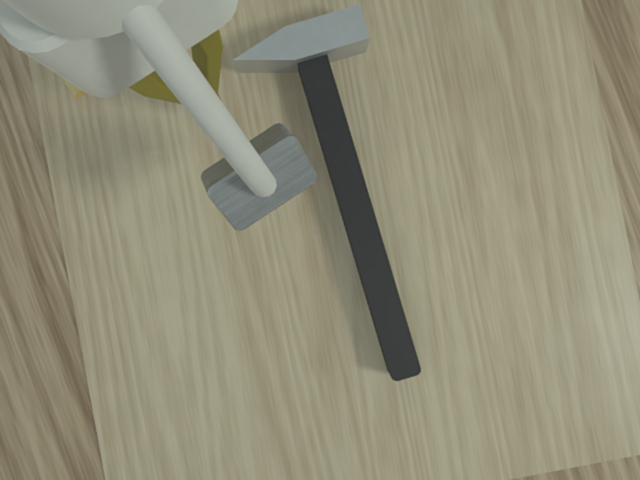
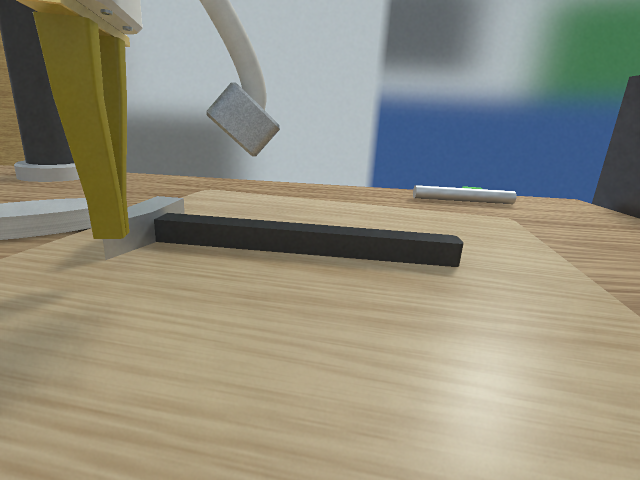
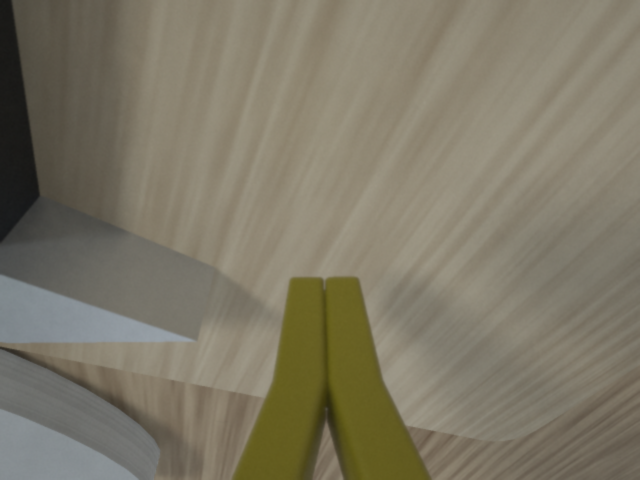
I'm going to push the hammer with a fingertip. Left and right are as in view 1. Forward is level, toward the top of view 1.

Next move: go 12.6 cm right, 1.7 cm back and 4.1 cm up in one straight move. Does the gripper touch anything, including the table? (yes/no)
no
